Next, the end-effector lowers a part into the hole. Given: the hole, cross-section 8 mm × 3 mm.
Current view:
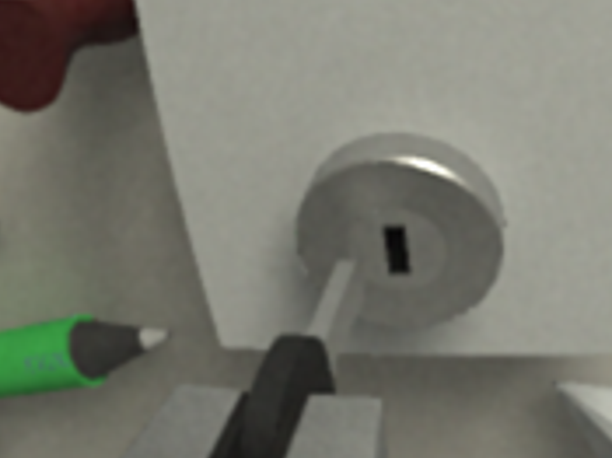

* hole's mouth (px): x=396, y=250
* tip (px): x=356, y=269
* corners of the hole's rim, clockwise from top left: x=382, y=225, x=405, y=225, x=411, y=274, x=388, y=274
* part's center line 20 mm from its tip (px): x=315, y=375
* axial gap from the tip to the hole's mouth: 3.0 mm
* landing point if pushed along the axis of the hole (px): x=360, y=255
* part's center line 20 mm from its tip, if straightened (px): x=325, y=376
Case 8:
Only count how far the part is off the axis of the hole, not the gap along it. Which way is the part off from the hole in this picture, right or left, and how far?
Left, 4.5 mm
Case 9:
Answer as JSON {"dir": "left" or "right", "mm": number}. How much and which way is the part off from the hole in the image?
{"dir": "left", "mm": 4.5}
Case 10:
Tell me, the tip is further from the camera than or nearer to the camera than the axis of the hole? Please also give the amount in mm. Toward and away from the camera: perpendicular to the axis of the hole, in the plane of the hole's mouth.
further, 2.5 mm
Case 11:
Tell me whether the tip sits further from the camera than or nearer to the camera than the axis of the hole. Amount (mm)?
further, 2.5 mm
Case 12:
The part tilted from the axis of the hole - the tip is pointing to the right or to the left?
right
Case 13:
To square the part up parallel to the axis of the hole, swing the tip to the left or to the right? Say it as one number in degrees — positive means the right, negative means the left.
-3
